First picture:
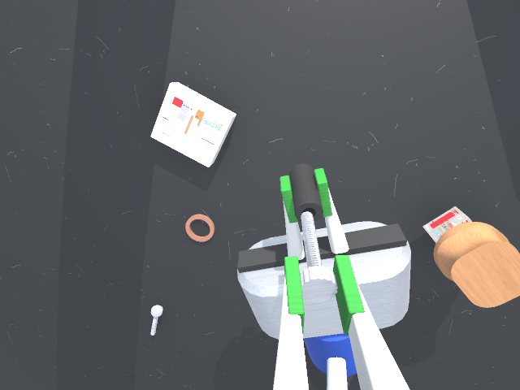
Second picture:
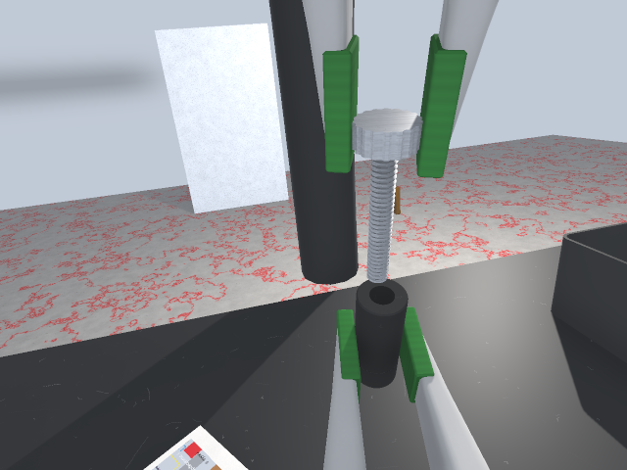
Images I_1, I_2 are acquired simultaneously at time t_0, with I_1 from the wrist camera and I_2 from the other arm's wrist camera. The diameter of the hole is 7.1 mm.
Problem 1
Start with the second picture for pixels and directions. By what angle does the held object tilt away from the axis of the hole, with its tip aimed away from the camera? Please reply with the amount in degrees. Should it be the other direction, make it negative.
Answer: -1

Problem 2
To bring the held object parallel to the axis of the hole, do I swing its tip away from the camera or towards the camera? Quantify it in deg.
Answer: 1° away

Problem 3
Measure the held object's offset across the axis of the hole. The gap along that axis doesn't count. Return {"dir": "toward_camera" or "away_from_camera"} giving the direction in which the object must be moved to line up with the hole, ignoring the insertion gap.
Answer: {"dir": "toward_camera"}

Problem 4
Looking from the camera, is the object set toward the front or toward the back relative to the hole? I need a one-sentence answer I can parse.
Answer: It is set toward the back.

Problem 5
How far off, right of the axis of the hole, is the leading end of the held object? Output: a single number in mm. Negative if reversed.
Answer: -1.8

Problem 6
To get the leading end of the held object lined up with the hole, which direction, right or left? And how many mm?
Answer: 1.8 mm right
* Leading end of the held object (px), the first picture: [306, 216]
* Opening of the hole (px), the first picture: [309, 213]
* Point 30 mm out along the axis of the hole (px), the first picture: [317, 258]
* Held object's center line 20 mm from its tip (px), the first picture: [311, 245]
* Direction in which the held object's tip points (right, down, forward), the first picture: [0.03, -0.58, 0.81]
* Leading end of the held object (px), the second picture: [377, 276]
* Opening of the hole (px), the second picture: [382, 295]
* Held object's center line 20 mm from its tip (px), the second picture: [380, 216]
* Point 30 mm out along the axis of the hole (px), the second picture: [391, 205]
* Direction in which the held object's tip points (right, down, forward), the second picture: [0.06, 0.80, 0.59]
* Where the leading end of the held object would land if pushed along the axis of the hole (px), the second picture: [376, 288]
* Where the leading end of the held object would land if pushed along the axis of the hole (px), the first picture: [305, 209]
